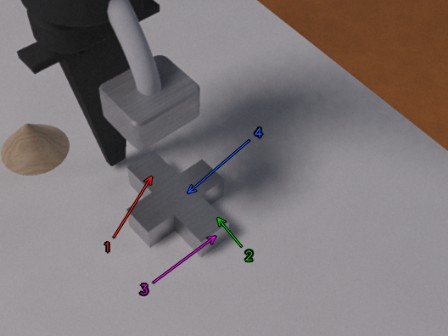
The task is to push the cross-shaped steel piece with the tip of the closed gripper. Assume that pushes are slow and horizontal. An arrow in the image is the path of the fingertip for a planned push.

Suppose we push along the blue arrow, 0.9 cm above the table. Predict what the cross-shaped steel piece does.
It slides along with almost no turn.
